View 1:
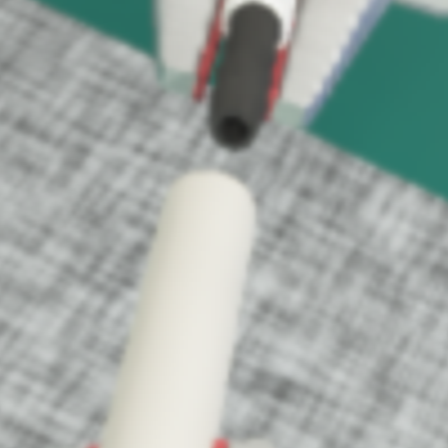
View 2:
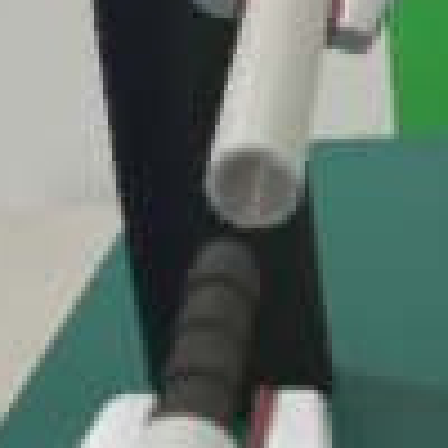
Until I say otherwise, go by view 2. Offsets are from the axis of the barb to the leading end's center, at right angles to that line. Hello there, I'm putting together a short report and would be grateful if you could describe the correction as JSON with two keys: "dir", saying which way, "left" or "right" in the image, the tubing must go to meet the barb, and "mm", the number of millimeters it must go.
{"dir": "left", "mm": 1}

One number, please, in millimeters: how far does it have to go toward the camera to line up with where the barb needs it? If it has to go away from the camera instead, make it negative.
+1 mm

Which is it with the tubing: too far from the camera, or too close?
Too far from the camera, 1 mm.
